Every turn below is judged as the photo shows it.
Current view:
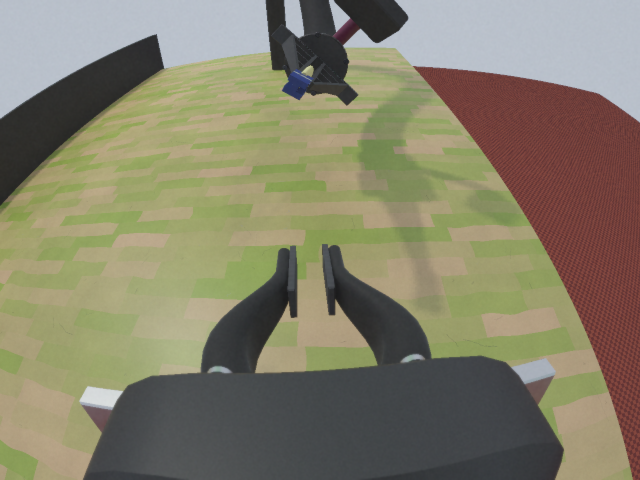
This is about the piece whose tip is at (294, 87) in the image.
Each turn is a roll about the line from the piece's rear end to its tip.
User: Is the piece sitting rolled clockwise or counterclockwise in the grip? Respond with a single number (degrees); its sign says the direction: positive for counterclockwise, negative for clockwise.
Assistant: 14.6
